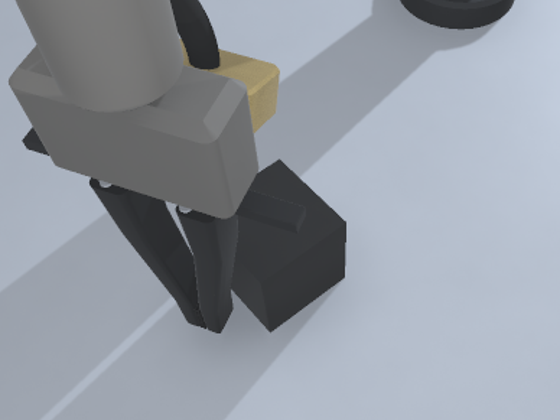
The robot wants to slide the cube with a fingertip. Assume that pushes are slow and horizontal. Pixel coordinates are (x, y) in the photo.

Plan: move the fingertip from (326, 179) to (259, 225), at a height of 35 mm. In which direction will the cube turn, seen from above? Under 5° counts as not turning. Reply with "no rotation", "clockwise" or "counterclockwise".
counterclockwise
